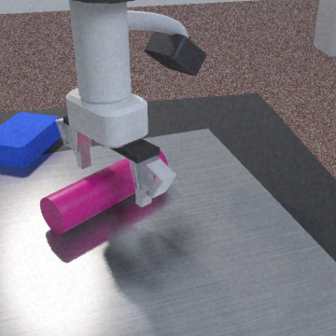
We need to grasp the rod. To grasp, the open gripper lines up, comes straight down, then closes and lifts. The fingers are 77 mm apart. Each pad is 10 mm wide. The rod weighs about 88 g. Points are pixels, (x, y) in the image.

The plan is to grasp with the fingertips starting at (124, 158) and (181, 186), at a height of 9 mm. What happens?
It's held firmly, and lifts cleanly.
